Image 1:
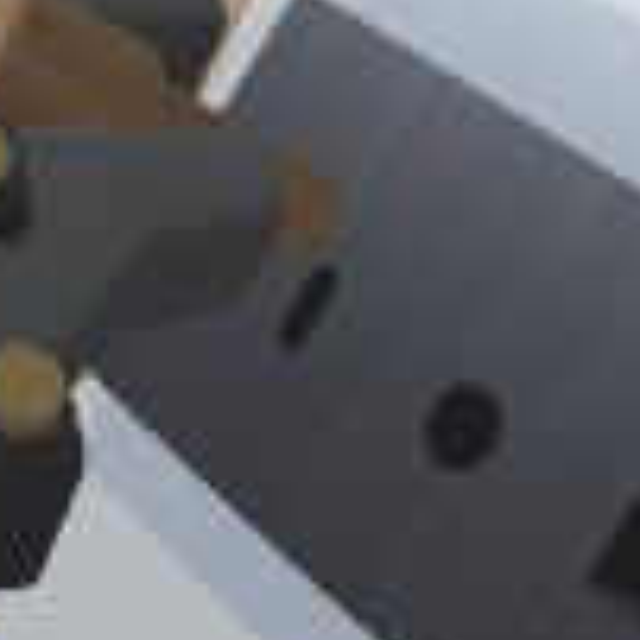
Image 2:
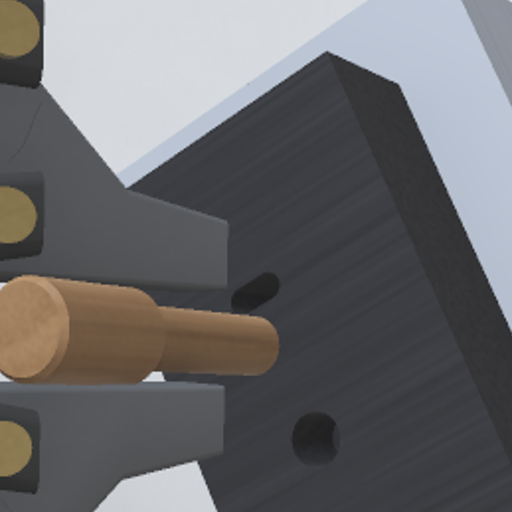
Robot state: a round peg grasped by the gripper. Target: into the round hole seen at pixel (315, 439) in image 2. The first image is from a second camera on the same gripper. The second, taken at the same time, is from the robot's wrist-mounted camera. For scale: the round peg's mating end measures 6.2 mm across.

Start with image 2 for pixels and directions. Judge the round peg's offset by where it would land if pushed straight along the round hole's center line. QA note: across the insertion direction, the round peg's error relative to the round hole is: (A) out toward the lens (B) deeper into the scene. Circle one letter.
A
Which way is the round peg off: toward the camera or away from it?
Toward the camera, 3.7 mm.
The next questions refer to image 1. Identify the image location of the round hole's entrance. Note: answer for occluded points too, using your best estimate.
(462, 427)
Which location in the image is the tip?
(307, 212)
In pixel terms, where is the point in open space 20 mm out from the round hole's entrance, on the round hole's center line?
(284, 351)
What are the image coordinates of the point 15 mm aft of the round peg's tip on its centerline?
(158, 133)
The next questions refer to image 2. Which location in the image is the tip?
(254, 346)
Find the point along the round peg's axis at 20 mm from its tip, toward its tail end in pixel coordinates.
(119, 336)
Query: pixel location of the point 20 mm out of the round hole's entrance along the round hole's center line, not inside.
(207, 444)
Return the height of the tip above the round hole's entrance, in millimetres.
17.4
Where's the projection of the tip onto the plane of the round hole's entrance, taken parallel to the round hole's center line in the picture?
(344, 352)
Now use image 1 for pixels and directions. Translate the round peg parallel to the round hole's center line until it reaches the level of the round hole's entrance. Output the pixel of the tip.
(455, 288)
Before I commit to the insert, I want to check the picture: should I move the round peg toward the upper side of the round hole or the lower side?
Move it toward the lower side in the picture.
